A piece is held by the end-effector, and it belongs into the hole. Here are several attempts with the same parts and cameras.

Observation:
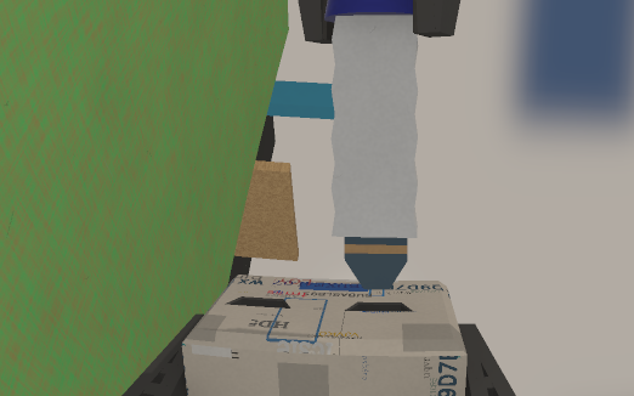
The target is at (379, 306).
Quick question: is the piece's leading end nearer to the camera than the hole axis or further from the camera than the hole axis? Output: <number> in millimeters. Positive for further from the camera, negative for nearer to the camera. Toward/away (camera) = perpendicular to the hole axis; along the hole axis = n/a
-15.6
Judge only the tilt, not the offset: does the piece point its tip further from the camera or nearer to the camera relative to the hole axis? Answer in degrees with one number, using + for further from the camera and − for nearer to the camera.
-2
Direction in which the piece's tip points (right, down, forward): [0.00, 1.00, -0.04]

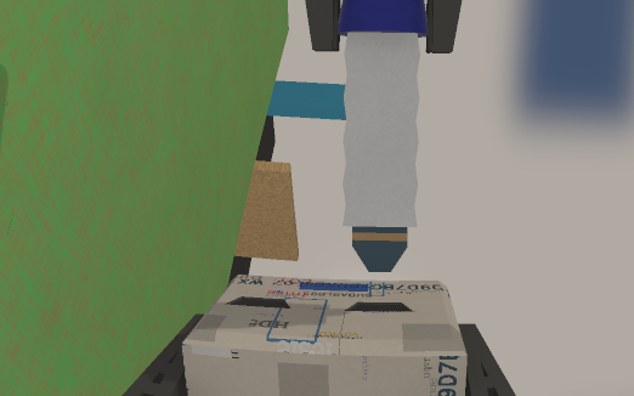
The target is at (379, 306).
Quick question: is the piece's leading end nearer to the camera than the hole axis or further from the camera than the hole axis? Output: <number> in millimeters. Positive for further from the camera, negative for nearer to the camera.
0.0
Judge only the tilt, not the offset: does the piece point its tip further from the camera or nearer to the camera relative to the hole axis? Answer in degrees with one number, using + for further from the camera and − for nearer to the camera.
0
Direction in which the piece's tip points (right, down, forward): [-0.02, 1.00, 0.00]

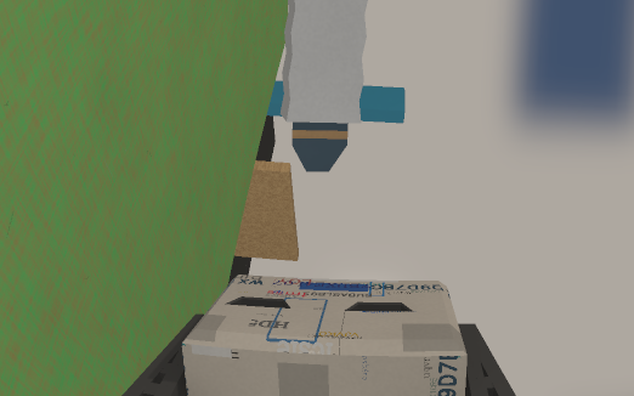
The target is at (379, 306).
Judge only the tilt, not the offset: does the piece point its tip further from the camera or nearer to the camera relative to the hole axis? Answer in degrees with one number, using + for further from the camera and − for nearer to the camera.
+5
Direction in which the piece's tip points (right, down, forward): [-0.07, 0.99, 0.09]

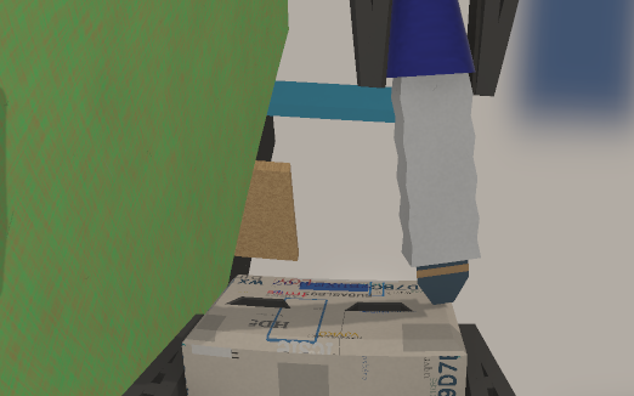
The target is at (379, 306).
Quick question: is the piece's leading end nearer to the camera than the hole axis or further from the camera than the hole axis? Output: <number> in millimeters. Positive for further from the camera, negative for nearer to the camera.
+2.6
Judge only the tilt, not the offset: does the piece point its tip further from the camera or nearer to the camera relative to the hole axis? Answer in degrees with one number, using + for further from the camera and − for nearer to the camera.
+1
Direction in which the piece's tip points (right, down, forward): [0.06, 1.00, 0.02]

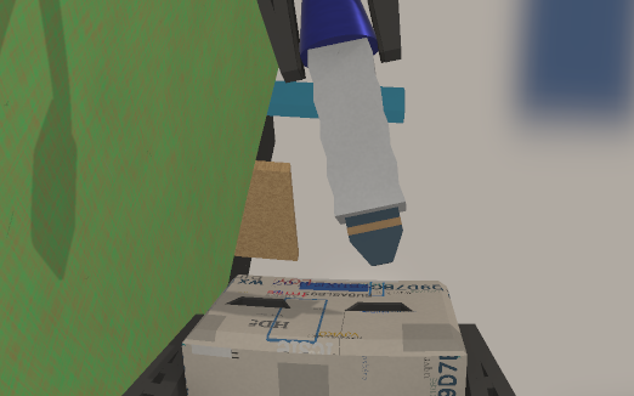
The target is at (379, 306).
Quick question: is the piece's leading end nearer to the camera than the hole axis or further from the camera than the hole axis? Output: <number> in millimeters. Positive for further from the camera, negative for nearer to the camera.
-1.6
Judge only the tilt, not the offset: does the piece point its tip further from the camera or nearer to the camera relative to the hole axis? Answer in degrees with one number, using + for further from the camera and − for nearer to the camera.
-23
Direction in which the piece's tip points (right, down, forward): [0.21, 0.90, -0.37]

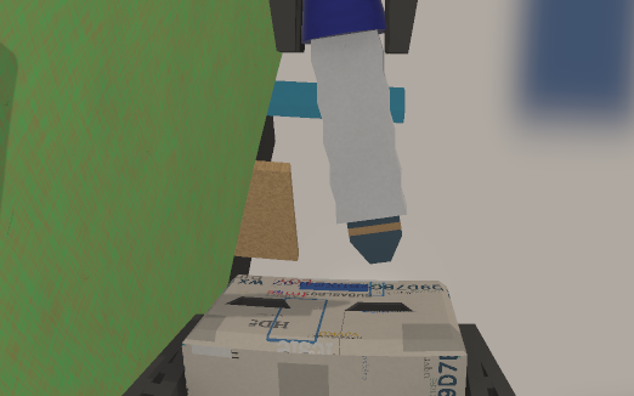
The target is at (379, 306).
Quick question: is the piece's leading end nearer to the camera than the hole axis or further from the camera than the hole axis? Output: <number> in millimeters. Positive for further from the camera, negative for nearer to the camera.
+4.9
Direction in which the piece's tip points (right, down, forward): [0.15, 0.99, 0.01]

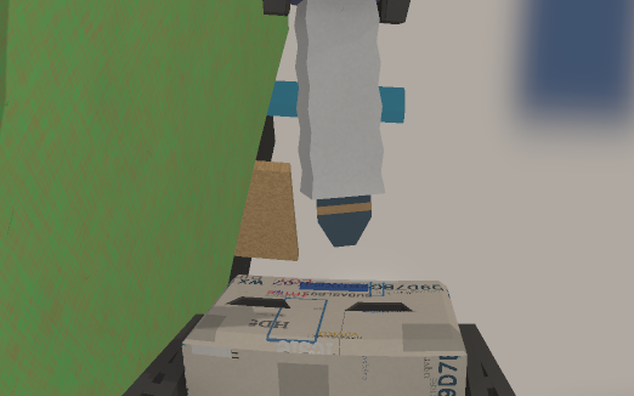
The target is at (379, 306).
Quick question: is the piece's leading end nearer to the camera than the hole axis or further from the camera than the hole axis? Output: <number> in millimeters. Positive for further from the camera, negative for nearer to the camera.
-3.0
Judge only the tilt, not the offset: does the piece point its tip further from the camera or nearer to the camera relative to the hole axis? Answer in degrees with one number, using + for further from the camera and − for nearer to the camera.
-1
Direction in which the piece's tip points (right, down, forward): [0.03, 1.00, -0.01]

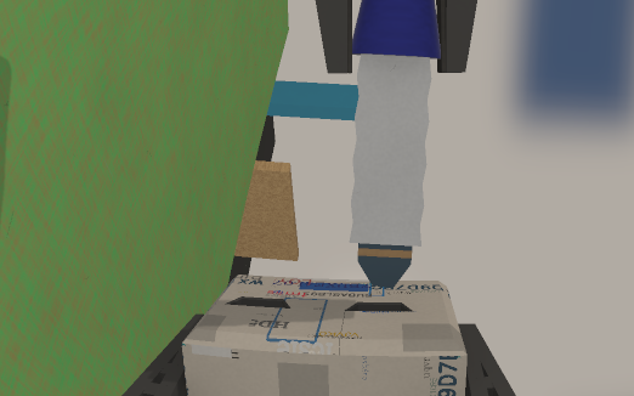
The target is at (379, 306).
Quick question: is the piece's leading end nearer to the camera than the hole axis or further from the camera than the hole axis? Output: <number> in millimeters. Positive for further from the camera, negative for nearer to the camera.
+2.7
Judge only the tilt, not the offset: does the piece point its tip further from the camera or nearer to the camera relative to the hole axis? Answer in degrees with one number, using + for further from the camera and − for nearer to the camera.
+1
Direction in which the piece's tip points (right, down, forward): [-0.05, 1.00, 0.02]
